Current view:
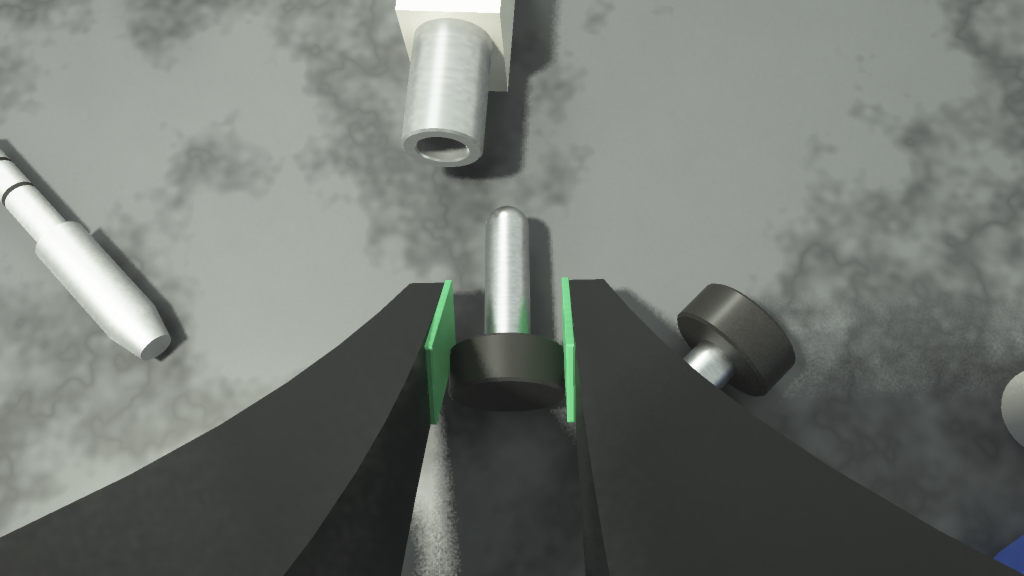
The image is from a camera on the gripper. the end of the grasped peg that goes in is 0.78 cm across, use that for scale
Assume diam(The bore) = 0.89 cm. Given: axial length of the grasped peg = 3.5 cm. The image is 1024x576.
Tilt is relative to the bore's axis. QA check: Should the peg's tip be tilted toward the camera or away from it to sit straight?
The tip should be tilted 5° toward the camera.
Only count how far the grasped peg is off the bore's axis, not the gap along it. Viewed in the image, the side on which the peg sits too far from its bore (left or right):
Right
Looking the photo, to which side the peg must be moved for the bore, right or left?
Left
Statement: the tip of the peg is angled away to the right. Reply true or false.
false
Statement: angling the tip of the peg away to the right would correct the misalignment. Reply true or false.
true
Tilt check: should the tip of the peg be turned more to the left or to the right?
right
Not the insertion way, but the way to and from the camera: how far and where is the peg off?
6.0 mm too far from the camera
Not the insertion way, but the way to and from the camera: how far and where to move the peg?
6.0 mm closer to the camera
